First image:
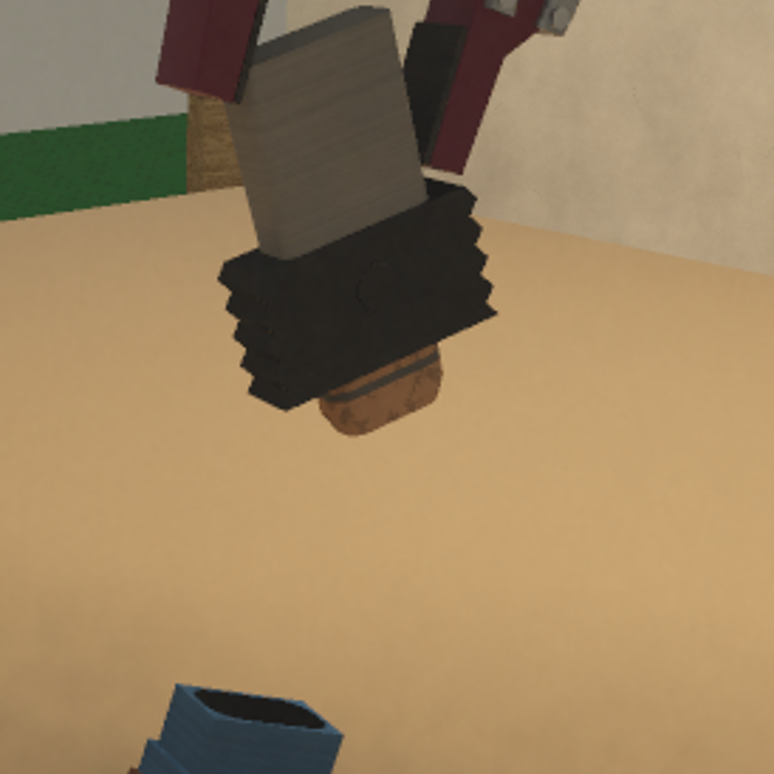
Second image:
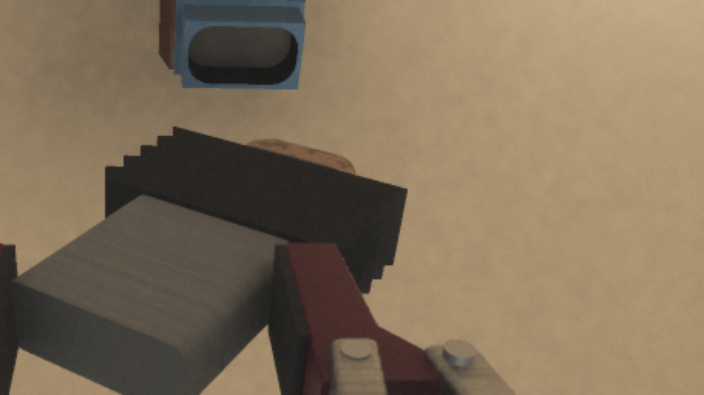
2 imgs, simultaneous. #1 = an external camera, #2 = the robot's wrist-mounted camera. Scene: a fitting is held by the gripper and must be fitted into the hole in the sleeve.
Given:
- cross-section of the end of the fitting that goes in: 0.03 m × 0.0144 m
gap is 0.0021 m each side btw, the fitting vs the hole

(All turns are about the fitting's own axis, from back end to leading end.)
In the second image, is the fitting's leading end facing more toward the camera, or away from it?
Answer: Away
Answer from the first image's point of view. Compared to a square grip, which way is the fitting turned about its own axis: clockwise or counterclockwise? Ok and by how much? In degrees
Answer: 1° clockwise
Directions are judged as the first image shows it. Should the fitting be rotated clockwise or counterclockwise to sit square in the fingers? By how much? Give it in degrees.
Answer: 1° counterclockwise
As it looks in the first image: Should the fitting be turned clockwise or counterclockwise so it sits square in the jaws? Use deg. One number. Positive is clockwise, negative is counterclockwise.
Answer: -1
